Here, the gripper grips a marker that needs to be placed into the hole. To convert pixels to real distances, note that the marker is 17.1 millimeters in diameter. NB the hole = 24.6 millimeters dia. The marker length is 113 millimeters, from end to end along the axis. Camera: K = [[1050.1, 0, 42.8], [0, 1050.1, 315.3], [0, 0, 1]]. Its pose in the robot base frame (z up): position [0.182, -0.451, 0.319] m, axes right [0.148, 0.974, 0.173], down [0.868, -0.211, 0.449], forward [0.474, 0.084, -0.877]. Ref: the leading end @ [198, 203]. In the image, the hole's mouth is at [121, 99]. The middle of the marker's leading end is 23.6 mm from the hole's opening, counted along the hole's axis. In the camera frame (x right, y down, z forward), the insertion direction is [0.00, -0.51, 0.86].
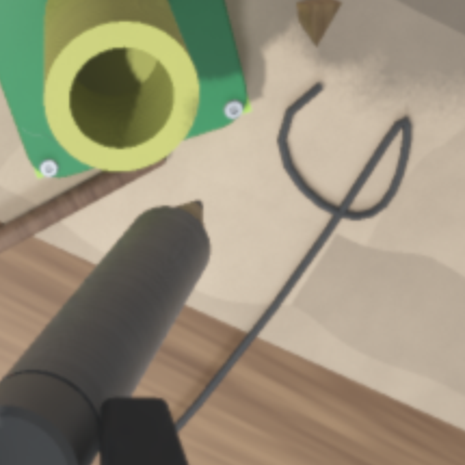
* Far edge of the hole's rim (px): [134, 147]
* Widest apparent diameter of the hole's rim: 106 px
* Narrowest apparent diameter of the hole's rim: 100 px
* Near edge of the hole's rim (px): [108, 49]
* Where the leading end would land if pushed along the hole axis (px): [186, 162]
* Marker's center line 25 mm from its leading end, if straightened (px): [214, 255]
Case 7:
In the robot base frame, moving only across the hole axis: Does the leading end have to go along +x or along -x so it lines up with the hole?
-x
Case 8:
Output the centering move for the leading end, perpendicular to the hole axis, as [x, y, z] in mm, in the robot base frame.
[-17.9, -13.6, -1.9]
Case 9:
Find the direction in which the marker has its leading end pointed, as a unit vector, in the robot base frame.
[0.11, 0.49, -0.87]
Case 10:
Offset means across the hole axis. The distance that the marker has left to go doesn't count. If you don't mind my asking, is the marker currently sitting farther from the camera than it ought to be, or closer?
farther
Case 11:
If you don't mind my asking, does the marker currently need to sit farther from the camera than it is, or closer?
closer
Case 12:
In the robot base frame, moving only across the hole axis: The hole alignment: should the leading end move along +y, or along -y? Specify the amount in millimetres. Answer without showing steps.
13.6 mm -y
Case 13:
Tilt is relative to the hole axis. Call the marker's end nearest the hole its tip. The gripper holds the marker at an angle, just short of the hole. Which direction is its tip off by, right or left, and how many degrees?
Right, 17.3 degrees
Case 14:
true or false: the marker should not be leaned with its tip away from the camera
true
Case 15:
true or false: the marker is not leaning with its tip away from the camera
false
